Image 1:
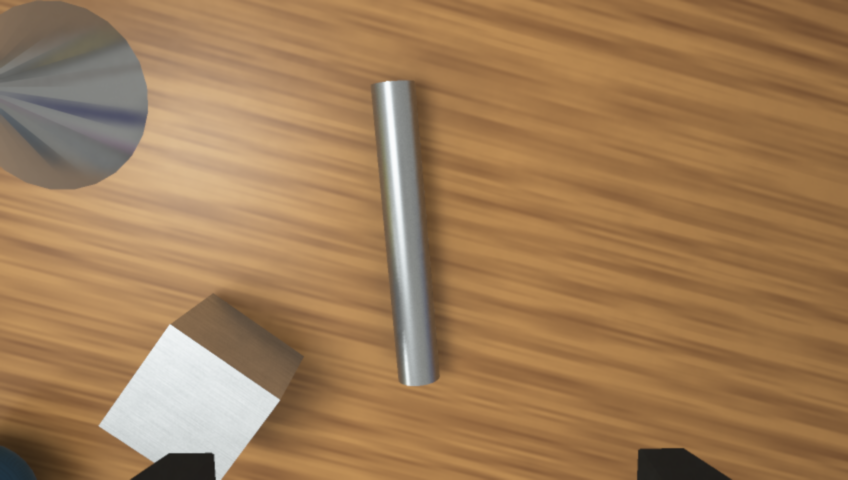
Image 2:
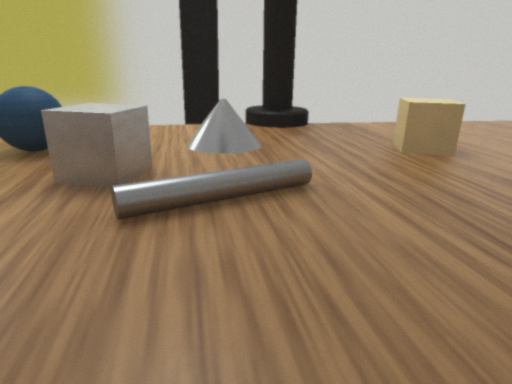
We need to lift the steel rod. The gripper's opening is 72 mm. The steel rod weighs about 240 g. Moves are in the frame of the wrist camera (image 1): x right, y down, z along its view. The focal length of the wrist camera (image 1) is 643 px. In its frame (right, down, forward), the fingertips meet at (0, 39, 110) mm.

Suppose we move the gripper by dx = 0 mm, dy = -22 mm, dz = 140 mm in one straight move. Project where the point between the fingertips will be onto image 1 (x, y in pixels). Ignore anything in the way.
(424, 285)

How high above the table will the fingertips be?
28 mm

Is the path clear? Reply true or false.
true

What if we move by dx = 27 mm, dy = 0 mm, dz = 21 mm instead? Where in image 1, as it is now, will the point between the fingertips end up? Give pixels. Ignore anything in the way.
(561, 433)

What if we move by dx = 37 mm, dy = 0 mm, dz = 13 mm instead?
(618, 446)

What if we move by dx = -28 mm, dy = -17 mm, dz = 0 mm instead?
(262, 373)
